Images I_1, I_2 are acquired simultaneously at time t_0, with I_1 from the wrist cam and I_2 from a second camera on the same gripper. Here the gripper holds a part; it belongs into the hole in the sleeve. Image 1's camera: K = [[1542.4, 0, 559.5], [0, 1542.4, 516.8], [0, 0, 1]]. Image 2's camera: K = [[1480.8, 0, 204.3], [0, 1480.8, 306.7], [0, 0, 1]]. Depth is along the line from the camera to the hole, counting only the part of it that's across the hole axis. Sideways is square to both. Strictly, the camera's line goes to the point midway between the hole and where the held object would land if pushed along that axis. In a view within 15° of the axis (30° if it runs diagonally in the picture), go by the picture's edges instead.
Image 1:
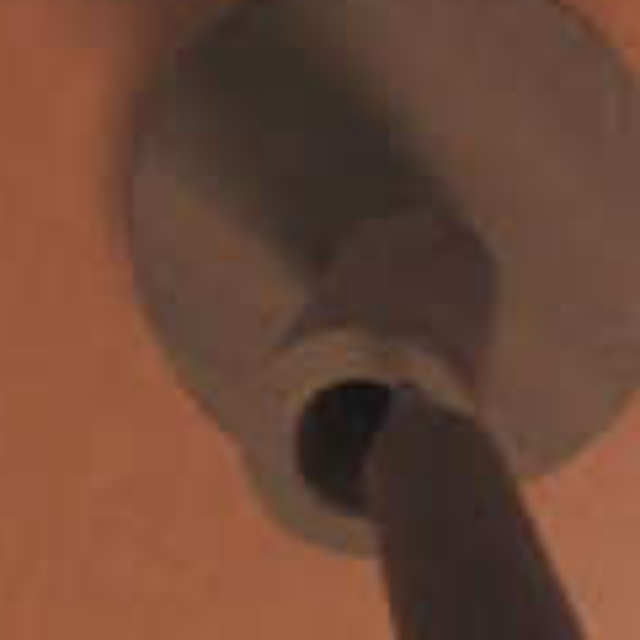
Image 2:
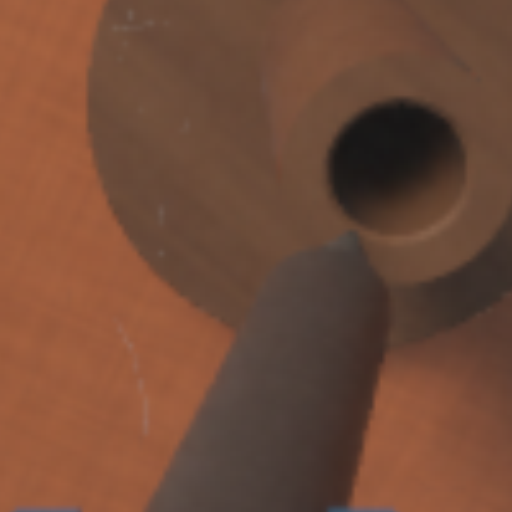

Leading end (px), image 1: (403, 383)
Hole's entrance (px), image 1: (360, 447)
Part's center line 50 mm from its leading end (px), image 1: (464, 569)
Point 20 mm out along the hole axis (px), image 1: (336, 512)
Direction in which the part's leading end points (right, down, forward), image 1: [-0.19, -0.38, 0.91]
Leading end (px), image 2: (352, 236)
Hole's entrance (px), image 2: (399, 172)
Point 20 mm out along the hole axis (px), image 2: (424, 220)
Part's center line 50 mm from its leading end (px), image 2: (295, 391)
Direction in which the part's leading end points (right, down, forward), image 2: [0.19, -0.31, 0.93]
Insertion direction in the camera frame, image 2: [0.00, -0.33, 0.94]
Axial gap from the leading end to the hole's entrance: 0.0 cm
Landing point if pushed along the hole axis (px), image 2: (352, 235)
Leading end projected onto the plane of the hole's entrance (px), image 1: (404, 382)
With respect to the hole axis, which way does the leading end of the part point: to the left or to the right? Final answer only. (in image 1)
Left
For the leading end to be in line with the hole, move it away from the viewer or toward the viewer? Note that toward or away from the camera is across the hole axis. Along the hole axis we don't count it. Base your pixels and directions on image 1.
Away
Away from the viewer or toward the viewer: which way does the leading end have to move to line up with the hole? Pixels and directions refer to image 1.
Away
